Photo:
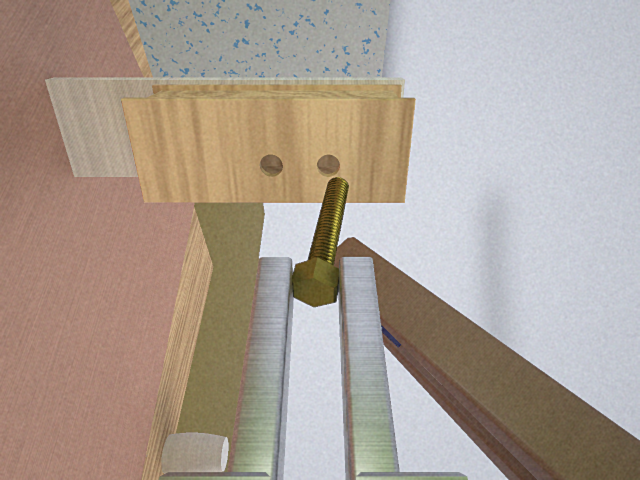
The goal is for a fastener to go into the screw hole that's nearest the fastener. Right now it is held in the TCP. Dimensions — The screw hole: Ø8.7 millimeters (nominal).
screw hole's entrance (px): (328, 165)
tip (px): (338, 185)
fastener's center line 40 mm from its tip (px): (319, 267)
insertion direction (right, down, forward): [0.01, -0.48, 0.88]
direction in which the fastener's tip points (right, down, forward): [0.16, -0.68, 0.72]
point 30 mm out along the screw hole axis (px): (329, 197)
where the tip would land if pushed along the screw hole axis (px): (337, 175)
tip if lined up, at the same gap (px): (328, 176)
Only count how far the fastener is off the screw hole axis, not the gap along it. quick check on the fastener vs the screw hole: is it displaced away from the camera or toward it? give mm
away from the camera, 3.8 mm
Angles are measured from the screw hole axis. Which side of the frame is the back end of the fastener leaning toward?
Left
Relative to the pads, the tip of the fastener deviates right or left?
right
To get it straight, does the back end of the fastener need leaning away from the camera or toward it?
Toward the camera
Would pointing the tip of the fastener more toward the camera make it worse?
Yes
